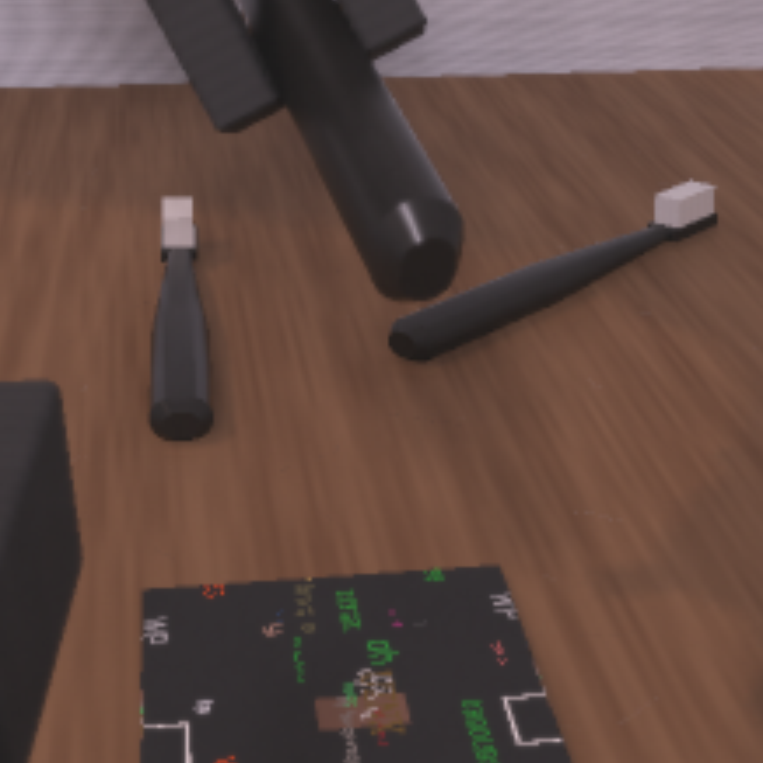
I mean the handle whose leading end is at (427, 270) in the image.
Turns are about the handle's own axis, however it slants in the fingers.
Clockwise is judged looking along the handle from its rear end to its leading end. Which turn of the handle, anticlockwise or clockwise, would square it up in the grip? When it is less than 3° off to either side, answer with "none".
clockwise
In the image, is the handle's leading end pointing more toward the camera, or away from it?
toward
